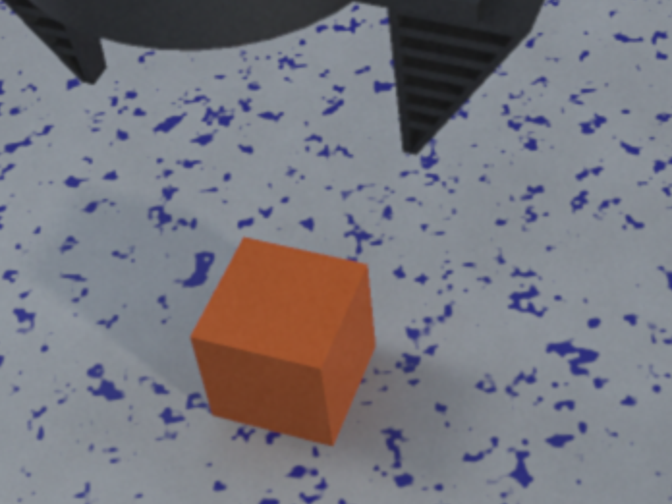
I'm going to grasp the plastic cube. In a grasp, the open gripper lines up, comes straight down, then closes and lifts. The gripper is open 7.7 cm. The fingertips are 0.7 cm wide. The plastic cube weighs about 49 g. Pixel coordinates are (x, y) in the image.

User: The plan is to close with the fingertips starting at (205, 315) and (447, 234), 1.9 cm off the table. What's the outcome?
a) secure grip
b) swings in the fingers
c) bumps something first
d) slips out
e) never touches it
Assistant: d
